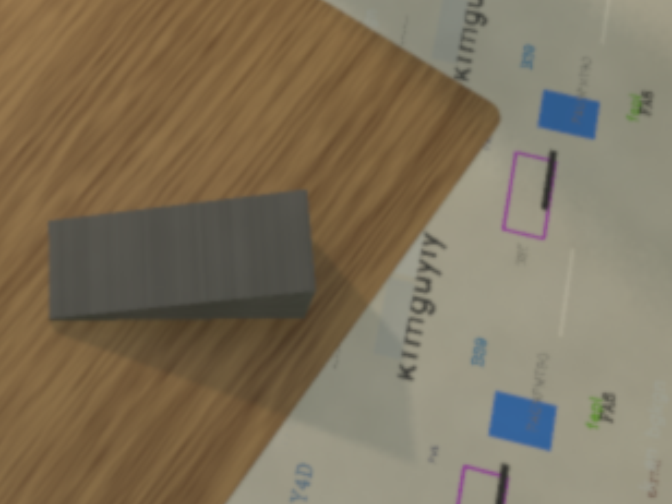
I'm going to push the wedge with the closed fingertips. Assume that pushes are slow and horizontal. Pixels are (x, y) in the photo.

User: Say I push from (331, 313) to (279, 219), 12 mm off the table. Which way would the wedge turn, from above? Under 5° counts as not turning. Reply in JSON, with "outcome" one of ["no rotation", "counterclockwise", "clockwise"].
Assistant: {"outcome": "counterclockwise"}

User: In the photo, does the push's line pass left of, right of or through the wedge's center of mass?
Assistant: Right of it

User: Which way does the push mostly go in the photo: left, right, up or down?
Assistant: up
